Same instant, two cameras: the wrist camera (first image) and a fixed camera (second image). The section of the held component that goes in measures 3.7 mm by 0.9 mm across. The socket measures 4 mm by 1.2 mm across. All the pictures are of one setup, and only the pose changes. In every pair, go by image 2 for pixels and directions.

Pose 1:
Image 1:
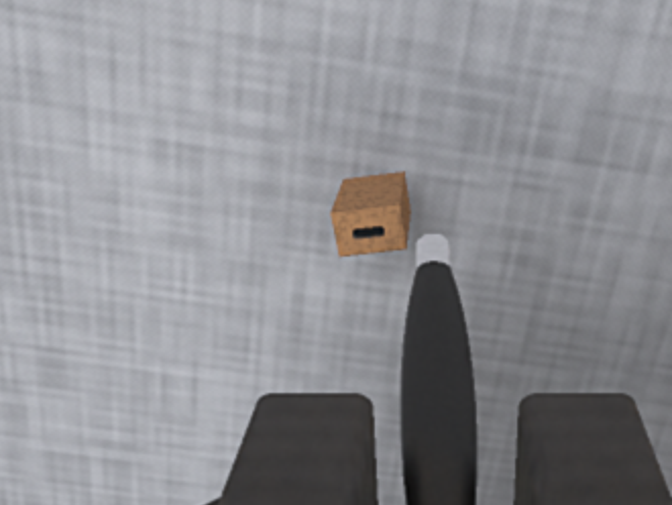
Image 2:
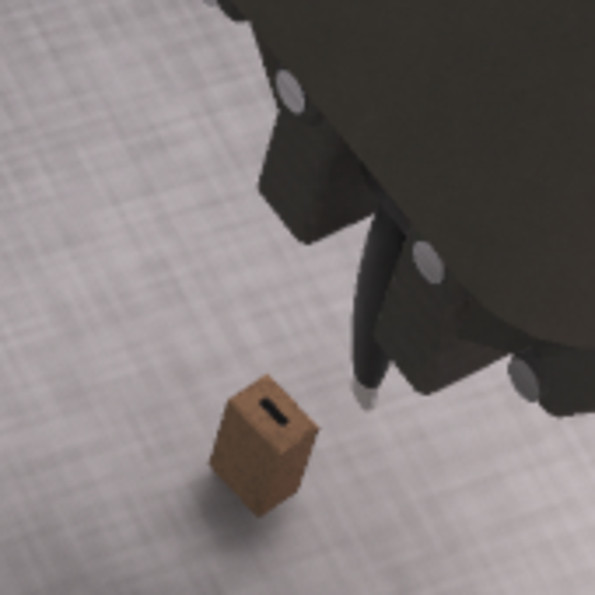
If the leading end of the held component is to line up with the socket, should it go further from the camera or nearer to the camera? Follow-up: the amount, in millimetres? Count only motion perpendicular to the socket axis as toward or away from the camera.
further, 2 mm
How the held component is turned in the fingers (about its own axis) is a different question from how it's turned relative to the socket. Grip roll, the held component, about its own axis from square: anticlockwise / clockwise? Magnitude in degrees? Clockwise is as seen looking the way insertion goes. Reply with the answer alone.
0°
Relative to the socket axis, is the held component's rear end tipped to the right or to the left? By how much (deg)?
left, 4°
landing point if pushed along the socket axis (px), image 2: (343, 454)

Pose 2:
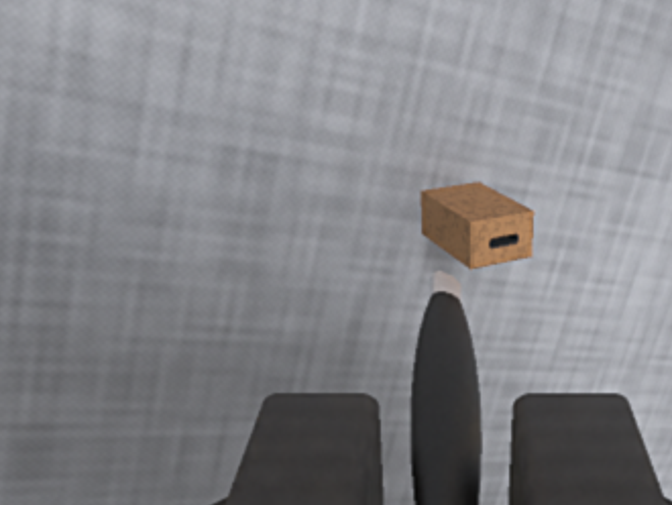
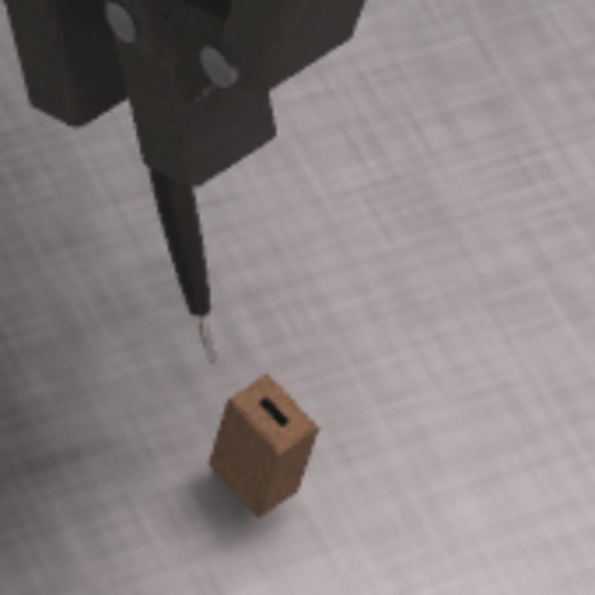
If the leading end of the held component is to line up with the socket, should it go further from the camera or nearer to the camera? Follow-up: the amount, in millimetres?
nearer, 3 mm
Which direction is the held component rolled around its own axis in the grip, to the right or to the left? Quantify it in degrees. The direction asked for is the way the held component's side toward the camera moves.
left, 27°
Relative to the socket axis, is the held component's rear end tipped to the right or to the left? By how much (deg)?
left, 22°
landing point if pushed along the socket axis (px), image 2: (208, 366)

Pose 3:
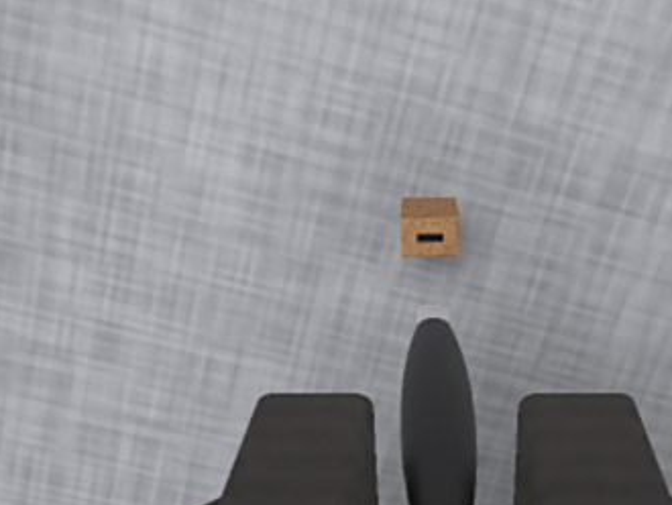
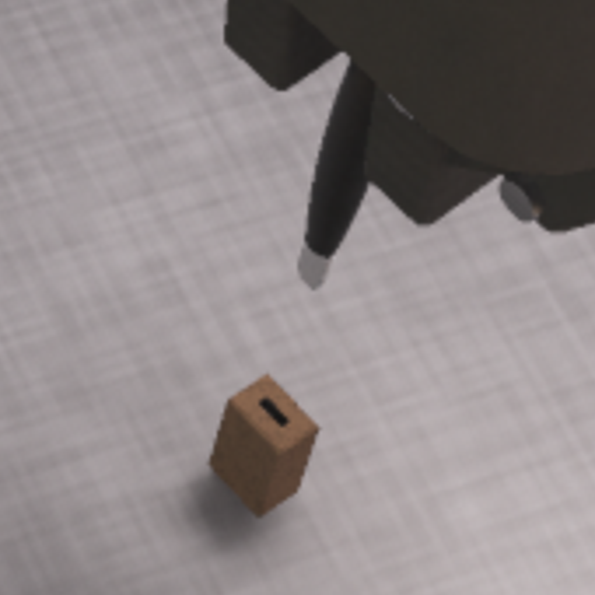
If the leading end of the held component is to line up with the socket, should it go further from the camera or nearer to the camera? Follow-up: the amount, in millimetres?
further, 1 mm
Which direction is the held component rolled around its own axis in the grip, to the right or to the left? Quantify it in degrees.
0°
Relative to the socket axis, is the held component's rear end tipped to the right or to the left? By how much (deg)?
0°
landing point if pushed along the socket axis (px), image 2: (265, 417)

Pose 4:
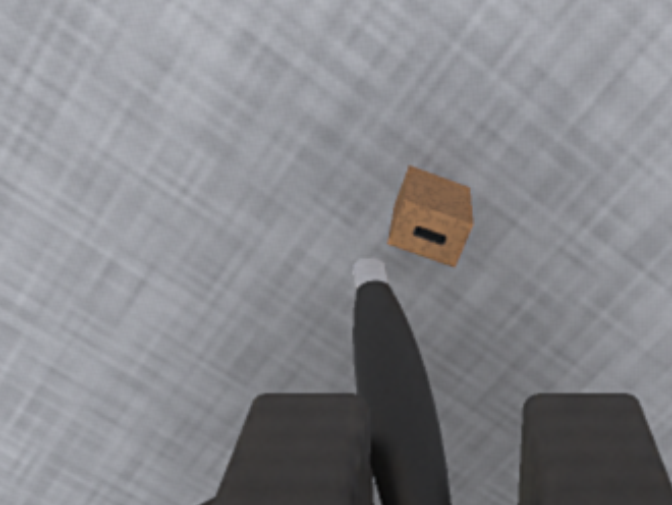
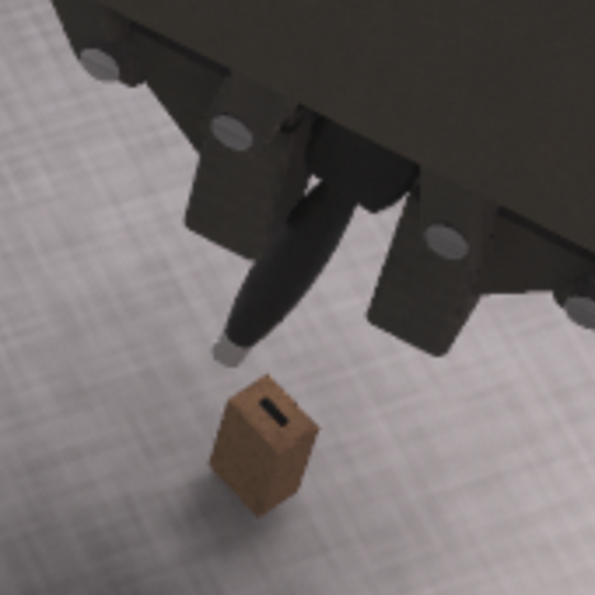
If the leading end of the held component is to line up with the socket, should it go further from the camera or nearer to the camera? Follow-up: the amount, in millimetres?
nearer, 1 mm
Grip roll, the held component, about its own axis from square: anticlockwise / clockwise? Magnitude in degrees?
0°
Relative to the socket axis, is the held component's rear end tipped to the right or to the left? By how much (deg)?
right, 9°
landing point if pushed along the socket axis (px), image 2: (214, 387)

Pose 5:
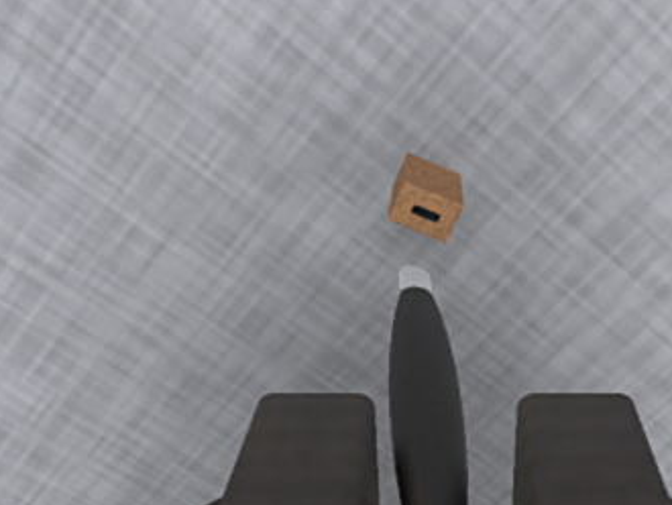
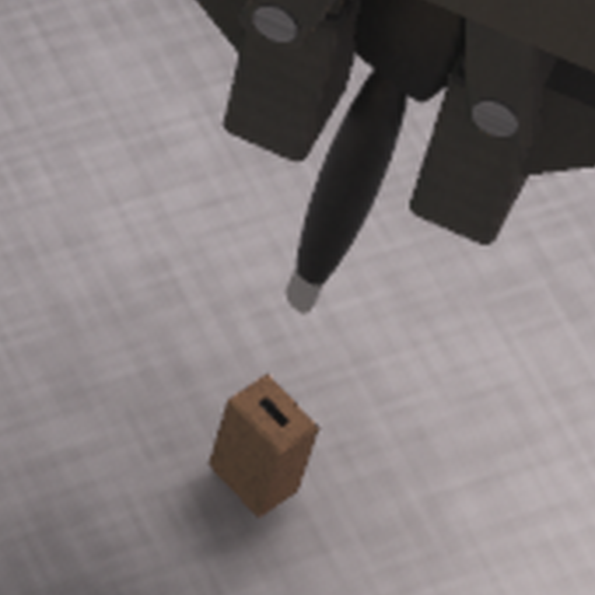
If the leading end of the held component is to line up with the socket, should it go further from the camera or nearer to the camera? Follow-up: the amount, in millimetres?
nearer, 1 mm
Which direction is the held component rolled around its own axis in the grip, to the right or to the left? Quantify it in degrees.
left, 14°
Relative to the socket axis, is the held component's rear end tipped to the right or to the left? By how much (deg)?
right, 3°
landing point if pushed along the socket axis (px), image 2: (266, 403)

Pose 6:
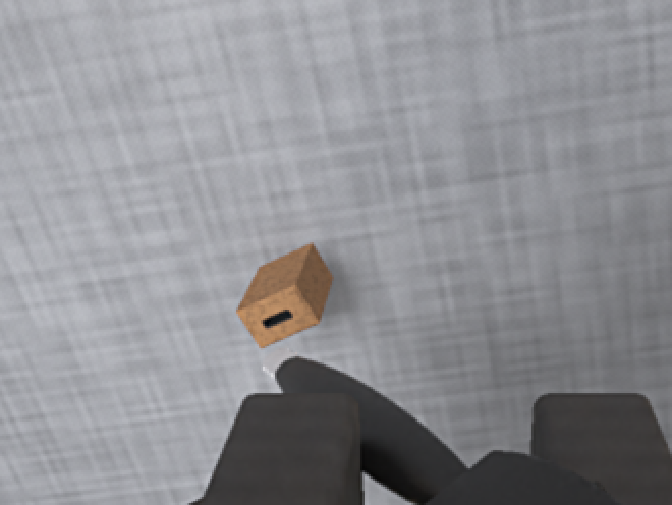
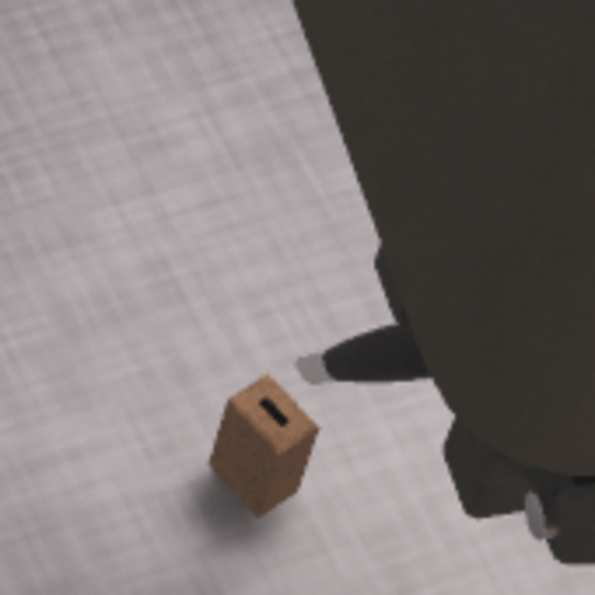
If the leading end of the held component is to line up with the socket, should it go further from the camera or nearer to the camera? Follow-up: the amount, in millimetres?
further, 1 mm
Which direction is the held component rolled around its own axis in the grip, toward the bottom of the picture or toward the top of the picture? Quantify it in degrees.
down, 29°
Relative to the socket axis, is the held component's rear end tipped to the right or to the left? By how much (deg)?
right, 27°
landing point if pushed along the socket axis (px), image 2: (283, 421)
